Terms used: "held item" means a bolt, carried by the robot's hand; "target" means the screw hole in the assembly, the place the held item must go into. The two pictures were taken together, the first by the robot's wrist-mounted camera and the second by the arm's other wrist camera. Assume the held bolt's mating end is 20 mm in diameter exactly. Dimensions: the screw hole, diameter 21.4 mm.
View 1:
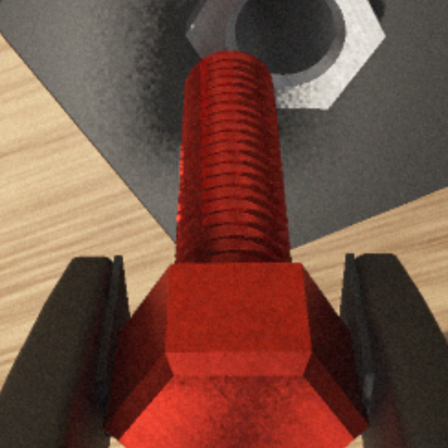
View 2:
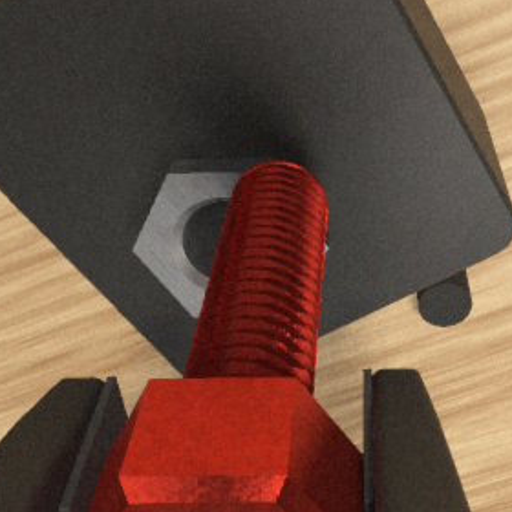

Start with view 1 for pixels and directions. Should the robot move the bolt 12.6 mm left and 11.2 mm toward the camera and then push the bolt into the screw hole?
No. That move goes the wrong way. Shift the bolt 12.6 mm right and 11.2 mm toward the camera. Then guide it straight in.
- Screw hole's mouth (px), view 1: (285, 35)
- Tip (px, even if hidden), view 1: (229, 87)
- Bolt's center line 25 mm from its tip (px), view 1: (231, 155)
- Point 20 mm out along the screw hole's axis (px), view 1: (291, 86)
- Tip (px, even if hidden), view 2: (280, 201)
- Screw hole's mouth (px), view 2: (230, 249)
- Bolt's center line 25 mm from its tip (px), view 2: (268, 270)
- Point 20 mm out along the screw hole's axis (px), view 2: (217, 304)
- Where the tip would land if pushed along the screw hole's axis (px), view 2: (280, 198)
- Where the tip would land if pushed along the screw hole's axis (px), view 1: (229, 85)
